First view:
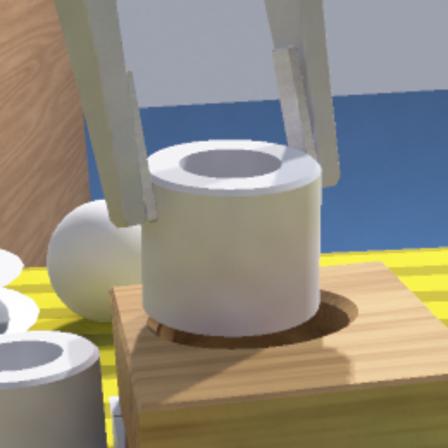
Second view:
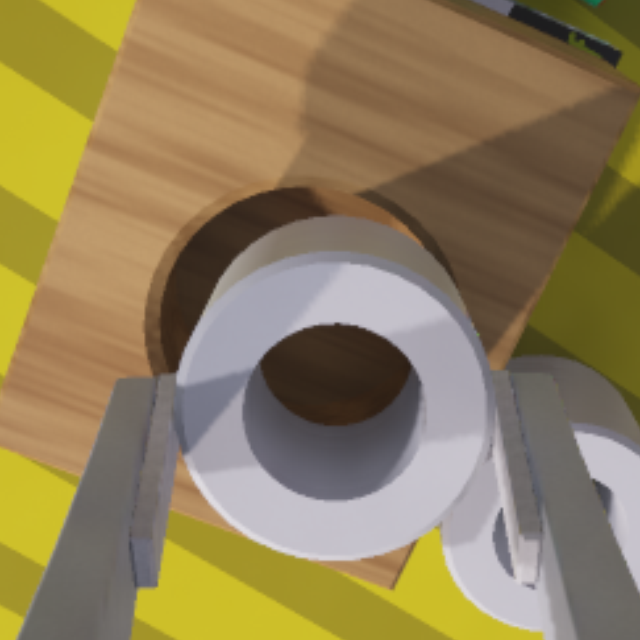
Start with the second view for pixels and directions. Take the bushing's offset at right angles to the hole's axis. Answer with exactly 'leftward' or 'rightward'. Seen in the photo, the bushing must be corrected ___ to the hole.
leftward
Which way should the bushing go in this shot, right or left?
It should go left.
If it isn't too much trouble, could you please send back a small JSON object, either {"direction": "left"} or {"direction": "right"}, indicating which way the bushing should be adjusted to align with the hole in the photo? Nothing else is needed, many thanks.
{"direction": "left"}
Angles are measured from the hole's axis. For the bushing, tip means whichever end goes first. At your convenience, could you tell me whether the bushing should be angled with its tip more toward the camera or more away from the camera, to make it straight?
Toward
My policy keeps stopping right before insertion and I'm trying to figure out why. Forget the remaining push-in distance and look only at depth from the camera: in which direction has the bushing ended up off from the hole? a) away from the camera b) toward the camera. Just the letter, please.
a
